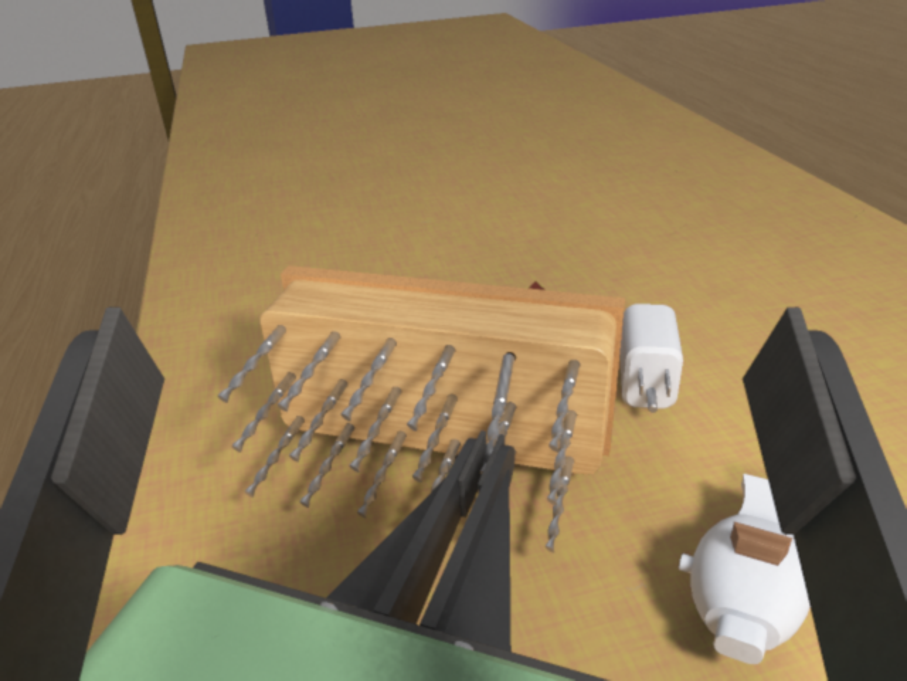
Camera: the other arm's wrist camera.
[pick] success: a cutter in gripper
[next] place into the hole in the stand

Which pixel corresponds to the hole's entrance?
(510, 356)
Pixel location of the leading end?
(508, 358)
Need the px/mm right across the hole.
2.5
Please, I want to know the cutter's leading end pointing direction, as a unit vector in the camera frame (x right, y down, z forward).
[0.16, -0.52, 0.84]
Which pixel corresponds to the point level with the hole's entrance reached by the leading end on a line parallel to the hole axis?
(514, 341)
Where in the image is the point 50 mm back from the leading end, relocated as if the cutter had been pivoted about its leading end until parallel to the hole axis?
(477, 443)
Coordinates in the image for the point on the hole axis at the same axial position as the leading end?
(504, 374)
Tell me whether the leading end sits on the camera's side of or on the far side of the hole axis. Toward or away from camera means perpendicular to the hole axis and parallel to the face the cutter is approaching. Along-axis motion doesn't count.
camera's side
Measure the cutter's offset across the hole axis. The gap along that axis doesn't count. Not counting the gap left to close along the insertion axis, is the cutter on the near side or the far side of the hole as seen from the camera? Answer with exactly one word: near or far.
near
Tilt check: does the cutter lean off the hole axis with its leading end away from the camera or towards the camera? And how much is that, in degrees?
away, 4 degrees
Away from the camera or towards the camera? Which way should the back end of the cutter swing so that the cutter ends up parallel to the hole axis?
away
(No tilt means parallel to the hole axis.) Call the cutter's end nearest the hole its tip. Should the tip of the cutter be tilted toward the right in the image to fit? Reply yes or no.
yes
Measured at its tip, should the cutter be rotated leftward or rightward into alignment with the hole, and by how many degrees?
Rightward, 5°
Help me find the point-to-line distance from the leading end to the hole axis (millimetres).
8.0 mm
